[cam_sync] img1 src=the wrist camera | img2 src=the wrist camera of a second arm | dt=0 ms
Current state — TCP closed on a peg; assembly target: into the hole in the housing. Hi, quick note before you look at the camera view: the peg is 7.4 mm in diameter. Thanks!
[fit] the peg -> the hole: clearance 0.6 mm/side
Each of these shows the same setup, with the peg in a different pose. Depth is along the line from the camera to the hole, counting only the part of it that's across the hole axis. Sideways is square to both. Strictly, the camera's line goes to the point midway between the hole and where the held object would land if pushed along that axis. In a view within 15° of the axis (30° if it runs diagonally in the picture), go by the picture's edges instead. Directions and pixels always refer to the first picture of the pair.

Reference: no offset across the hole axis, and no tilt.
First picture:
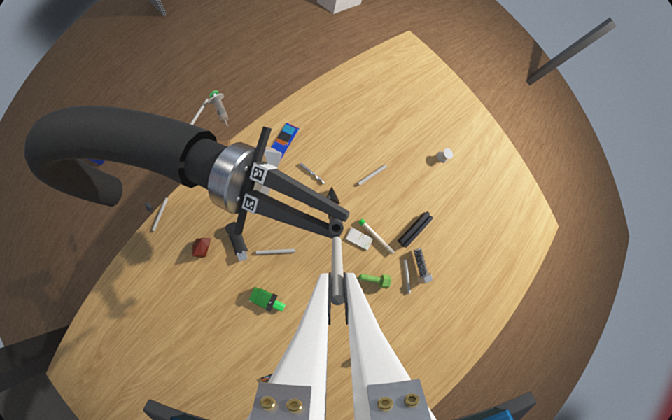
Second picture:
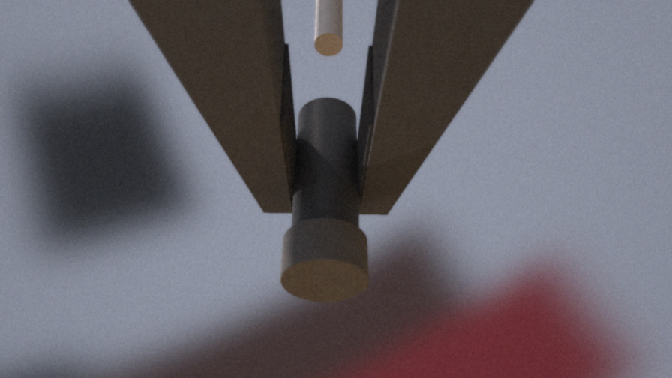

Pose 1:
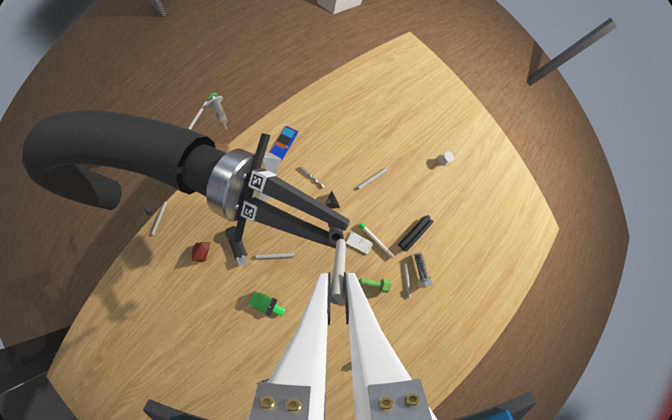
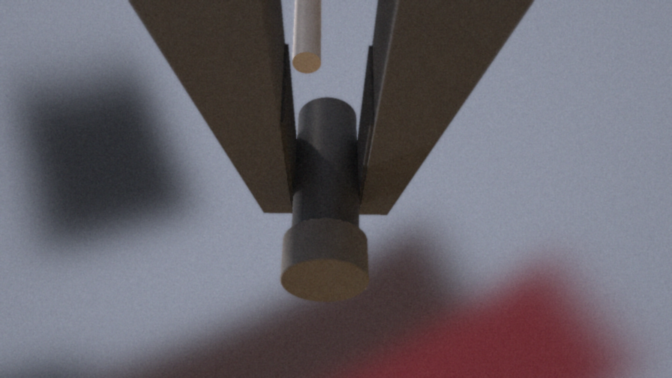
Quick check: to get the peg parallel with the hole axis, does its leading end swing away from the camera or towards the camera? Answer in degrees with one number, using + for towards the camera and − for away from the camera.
2
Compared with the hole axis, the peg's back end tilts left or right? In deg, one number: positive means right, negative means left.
-3
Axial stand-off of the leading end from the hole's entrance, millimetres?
21.8 mm

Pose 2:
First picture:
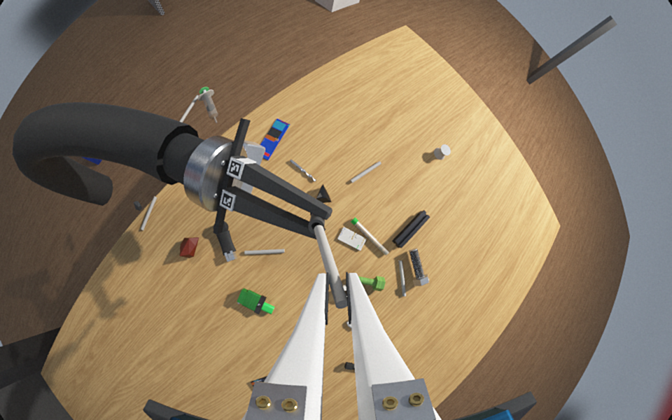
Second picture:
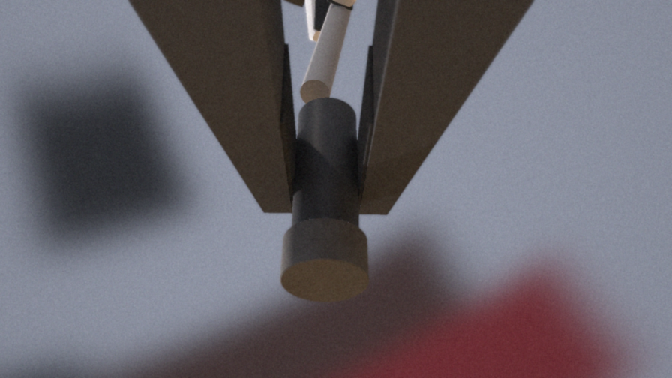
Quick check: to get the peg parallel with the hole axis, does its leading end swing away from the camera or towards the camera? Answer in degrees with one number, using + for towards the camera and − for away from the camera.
-9
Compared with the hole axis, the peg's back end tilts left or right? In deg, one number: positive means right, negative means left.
14
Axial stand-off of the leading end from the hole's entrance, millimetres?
10.3 mm

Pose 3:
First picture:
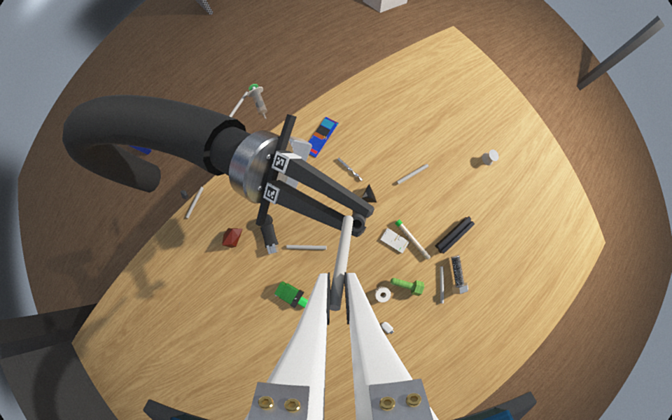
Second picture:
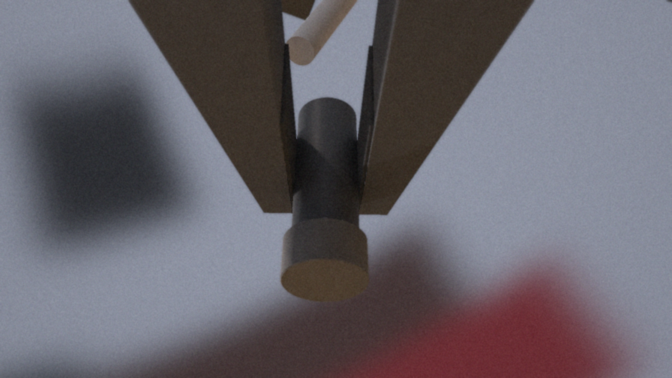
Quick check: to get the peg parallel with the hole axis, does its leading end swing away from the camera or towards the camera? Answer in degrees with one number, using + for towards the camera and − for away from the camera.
-19
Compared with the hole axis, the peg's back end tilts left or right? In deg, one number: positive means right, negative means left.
9
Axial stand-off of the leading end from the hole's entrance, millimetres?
14.0 mm

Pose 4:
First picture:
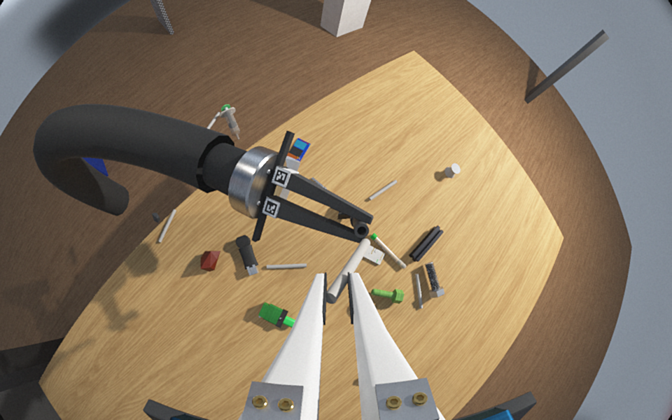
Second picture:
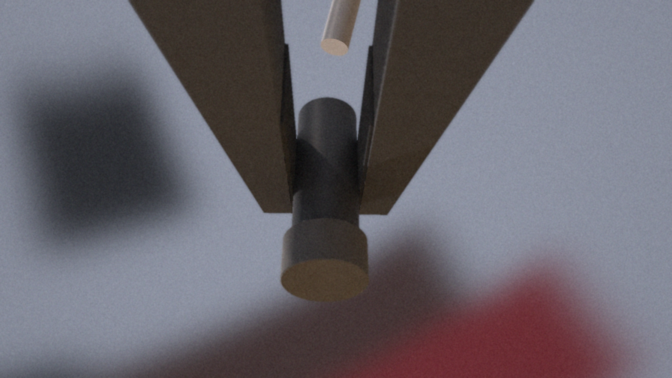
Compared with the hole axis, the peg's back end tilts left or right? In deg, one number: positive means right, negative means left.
-22
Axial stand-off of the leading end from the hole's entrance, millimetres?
27.2 mm

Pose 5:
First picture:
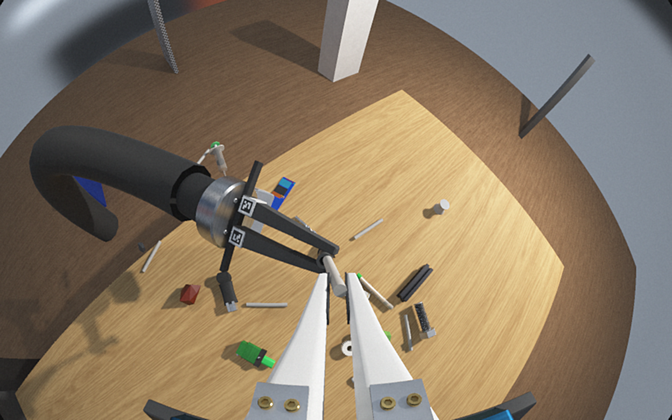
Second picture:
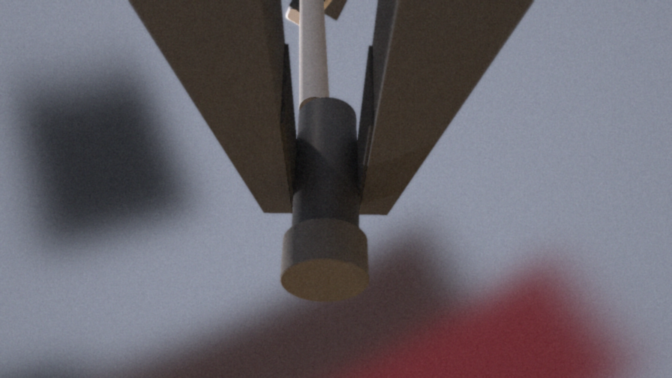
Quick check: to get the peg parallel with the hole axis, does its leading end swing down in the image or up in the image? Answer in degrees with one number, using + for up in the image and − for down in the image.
0
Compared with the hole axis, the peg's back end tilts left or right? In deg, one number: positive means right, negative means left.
7
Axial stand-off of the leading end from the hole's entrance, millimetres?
4.9 mm
